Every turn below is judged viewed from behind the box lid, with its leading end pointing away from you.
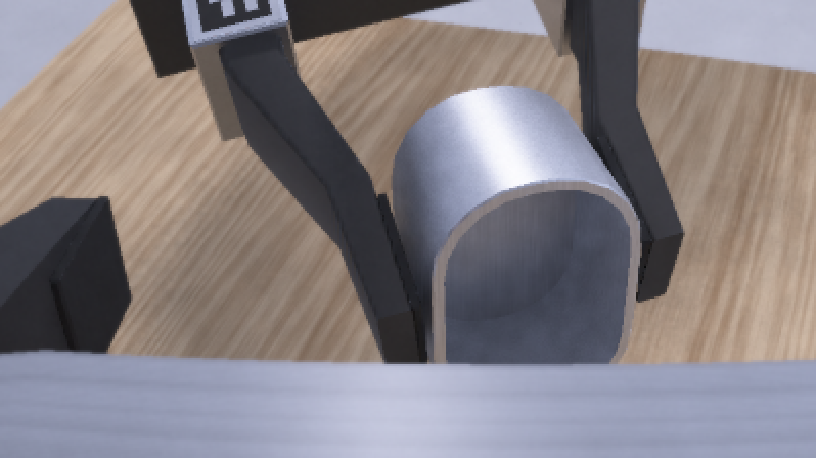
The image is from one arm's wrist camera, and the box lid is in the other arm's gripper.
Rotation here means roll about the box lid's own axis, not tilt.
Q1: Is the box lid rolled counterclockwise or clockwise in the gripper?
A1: Counterclockwise
